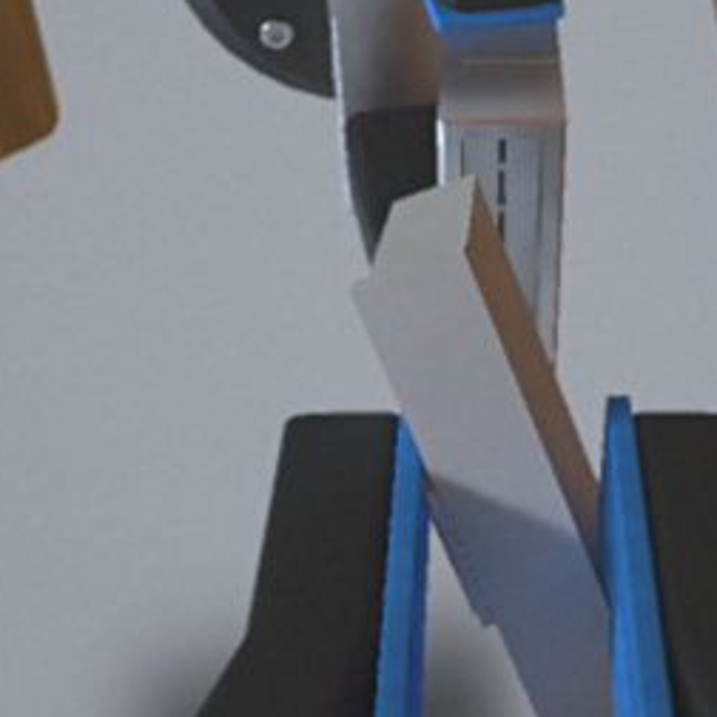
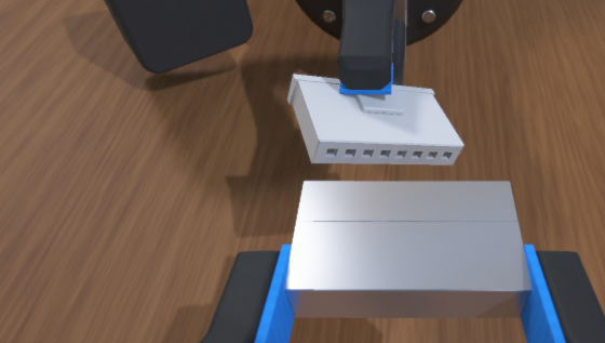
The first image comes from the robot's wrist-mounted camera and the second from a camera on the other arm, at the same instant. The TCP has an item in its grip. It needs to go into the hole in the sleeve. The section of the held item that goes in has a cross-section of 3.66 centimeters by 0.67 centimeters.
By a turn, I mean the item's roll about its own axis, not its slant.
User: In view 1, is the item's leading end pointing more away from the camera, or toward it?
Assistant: Away
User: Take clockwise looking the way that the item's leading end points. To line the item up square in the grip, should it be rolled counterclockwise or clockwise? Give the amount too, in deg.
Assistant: 21° clockwise
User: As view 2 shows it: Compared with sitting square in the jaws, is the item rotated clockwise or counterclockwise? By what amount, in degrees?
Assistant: 21° clockwise
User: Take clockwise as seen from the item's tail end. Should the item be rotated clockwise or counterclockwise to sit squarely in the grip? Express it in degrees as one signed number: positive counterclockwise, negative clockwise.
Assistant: -21
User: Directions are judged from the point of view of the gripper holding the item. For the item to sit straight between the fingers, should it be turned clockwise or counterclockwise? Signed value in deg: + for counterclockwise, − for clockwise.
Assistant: -21
